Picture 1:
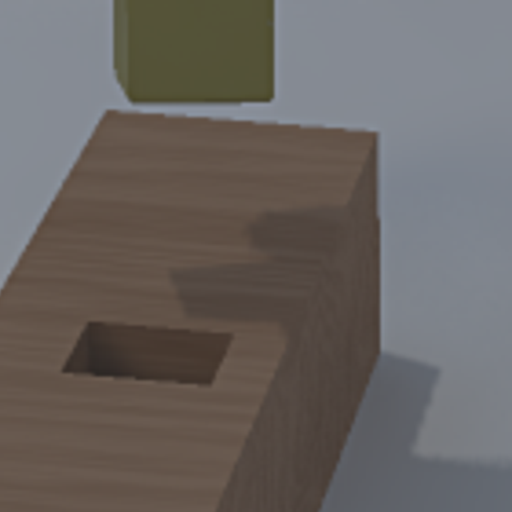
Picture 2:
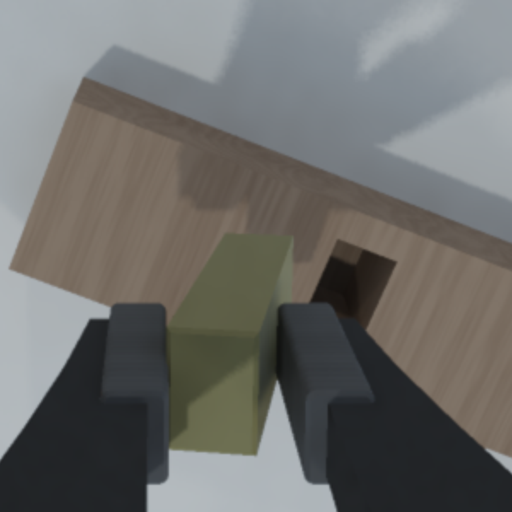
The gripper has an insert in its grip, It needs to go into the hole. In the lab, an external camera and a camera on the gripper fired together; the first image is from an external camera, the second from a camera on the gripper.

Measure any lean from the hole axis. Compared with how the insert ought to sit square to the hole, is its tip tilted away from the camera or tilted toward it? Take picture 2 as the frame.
Away from the camera

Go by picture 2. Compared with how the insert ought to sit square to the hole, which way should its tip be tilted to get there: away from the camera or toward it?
Toward it

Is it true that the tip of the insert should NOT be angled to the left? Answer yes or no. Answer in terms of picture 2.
no

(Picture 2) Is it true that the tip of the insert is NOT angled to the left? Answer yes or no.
yes

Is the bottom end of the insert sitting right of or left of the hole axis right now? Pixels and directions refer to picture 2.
Left

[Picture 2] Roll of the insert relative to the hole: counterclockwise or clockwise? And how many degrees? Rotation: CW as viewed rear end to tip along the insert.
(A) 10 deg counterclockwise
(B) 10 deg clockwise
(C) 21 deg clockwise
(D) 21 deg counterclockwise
D

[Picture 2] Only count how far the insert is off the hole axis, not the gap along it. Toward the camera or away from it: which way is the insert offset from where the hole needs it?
Toward
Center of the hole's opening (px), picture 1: (148, 353)
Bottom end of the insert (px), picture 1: (193, 92)
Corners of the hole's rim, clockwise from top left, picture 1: (87, 321), (234, 333), (211, 386), (60, 372)
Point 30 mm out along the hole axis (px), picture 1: (130, 45)
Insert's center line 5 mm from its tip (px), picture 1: (193, 38)
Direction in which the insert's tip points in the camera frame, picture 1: [-0.05, 0.89, 0.45]
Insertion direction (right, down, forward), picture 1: [-0.03, 0.80, 0.60]
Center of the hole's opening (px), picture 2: (349, 289)
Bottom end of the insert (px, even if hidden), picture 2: (258, 279)
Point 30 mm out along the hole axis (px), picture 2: (380, 359)
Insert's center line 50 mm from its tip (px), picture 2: (211, 392)
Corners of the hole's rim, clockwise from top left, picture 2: (337, 238), (397, 261), (361, 340), (302, 317)
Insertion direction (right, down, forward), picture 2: [0.01, -0.24, 0.97]
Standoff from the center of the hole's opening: 18 mm
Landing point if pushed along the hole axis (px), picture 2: (250, 244)
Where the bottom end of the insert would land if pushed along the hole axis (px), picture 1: (201, 269)
